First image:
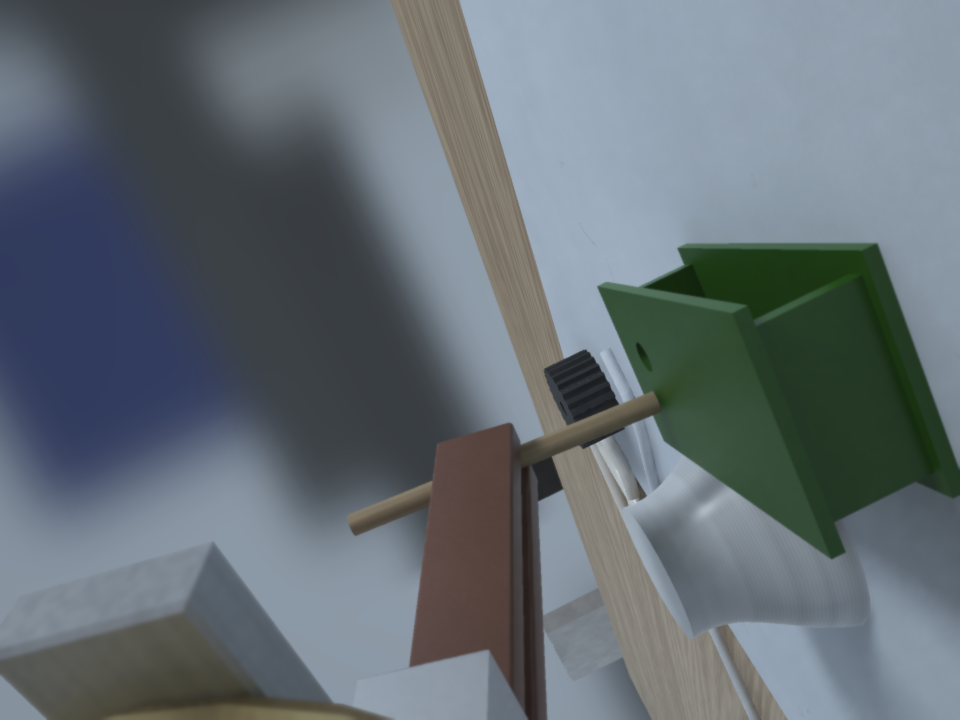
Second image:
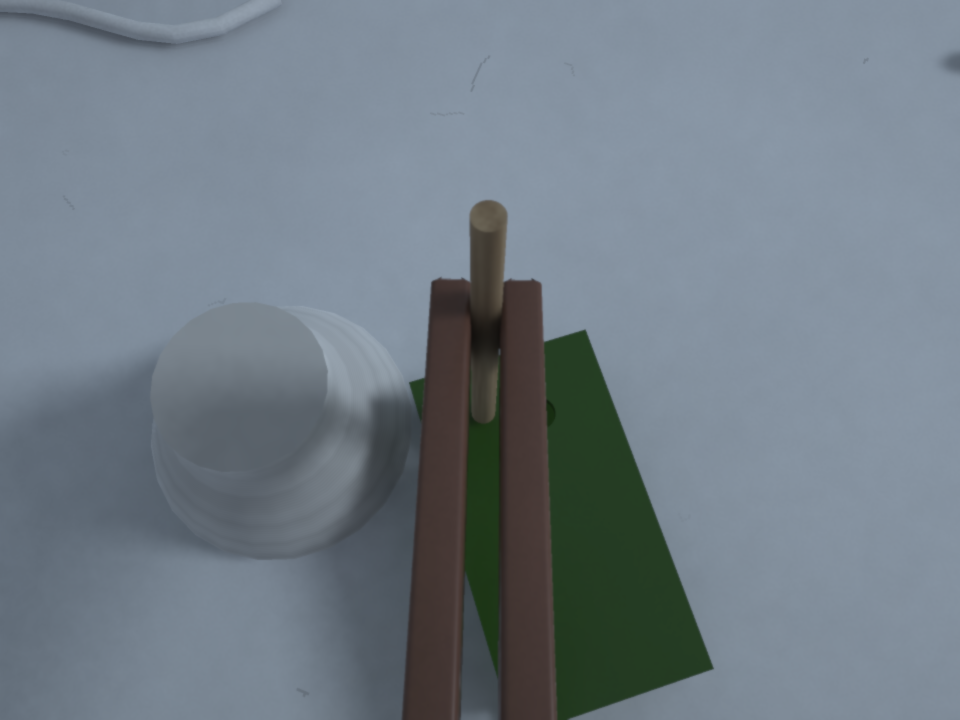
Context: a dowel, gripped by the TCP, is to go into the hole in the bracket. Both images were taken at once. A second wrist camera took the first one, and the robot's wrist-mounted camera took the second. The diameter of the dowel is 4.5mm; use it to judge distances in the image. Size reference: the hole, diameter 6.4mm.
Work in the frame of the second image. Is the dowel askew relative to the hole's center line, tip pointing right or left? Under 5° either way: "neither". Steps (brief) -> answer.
Tip at [483, 412]
50 mm back along its center line: [486, 284]
If it were straight, that would be at [484, 319]
The difference has a component of 2.4 px right
At about 7.39 px/mm, that's 2.4 / 7.39 = 0.3 mm
Its back end leans asin(0.3 / 50) = 0° that way
=> neither

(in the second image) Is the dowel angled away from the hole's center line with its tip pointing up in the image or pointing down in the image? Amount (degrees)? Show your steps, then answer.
Tip at [483, 412]
50 mm back along its center line: [486, 284]
If it were straight, that would be at [484, 319]
The difference has a component of 36.1 px up in the image
At about 6.86 px/mm, that's 36.1 / 6.86 = 5.3 mm
Its back end leans asin(5.3 / 50) = 6° that way, so its tip points down in the image
=> Down, 6°
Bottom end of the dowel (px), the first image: [656, 401]
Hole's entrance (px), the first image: [644, 357]
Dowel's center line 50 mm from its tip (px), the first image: [426, 495]
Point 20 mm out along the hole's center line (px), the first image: [551, 402]
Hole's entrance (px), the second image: [539, 413]
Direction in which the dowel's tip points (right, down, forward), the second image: [-0.01, 0.41, 0.91]
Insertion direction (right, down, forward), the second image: [0.00, 0.31, 0.95]
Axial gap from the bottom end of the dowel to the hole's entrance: 0.4 mm
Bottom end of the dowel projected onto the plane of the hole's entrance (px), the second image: [483, 412]
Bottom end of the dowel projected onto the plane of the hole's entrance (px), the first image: [658, 400]
